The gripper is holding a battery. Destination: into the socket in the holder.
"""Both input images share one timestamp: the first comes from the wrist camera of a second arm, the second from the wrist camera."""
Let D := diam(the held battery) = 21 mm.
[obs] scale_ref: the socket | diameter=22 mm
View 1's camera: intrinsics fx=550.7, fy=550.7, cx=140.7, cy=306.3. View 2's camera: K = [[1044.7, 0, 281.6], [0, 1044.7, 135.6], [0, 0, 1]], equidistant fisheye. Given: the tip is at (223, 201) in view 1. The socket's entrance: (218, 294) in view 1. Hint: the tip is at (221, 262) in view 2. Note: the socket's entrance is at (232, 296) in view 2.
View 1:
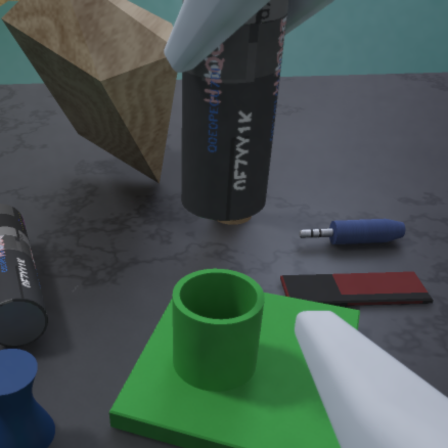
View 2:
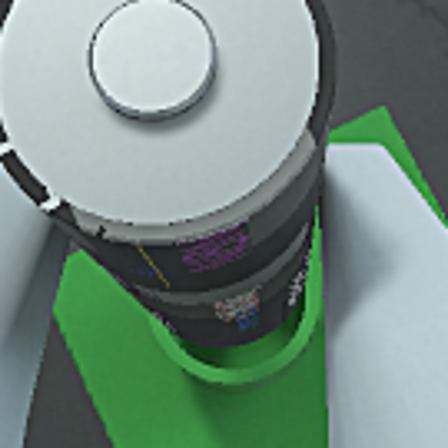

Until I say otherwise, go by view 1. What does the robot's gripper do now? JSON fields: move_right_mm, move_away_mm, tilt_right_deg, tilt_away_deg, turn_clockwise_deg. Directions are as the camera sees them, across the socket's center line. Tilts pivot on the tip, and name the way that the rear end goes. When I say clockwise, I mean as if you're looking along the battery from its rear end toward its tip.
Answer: {"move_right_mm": 0.2, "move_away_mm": -0.3, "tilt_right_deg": 0, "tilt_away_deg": 0, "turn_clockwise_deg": 0}
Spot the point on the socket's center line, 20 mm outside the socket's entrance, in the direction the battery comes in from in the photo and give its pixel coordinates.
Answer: (221, 234)
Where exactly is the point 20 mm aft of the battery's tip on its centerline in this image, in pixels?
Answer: (227, 122)
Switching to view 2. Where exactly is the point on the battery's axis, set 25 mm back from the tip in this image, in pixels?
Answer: (207, 221)
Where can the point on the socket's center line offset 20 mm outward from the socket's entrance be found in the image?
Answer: (225, 276)
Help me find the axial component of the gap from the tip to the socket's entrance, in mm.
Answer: 29.5 mm
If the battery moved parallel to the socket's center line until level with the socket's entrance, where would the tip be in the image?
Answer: (233, 294)
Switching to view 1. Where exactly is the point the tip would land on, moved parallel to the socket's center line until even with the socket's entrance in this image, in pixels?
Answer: (217, 294)
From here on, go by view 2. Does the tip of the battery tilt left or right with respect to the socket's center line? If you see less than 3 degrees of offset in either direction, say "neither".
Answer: neither
